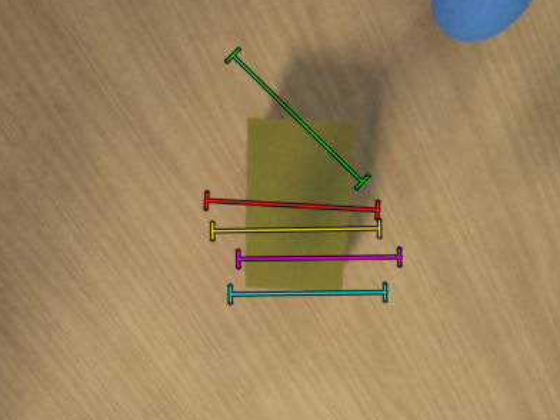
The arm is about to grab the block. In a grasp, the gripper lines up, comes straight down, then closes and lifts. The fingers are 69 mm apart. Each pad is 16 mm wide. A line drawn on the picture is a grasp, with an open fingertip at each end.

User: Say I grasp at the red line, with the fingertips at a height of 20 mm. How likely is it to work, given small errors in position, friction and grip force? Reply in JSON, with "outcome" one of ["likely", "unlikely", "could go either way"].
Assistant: {"outcome": "likely"}
